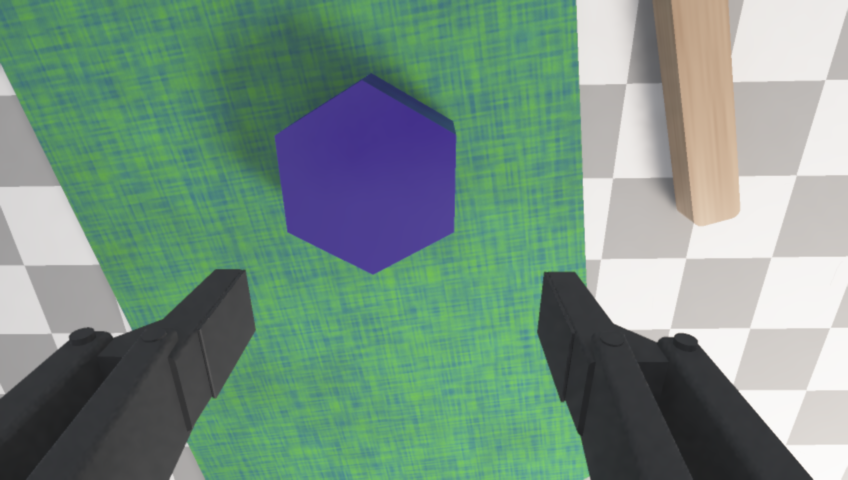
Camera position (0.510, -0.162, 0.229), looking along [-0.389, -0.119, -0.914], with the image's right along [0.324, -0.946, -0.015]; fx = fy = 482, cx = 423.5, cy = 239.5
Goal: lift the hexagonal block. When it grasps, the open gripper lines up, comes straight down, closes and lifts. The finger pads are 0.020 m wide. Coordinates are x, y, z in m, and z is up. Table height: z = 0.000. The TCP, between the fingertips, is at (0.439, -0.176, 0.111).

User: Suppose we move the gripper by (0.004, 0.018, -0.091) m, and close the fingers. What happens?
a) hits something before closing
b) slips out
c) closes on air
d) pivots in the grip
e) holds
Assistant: e

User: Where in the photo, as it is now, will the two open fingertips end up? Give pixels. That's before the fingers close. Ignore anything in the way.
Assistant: (282, 175) and (465, 176)

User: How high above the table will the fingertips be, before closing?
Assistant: 0.021 m
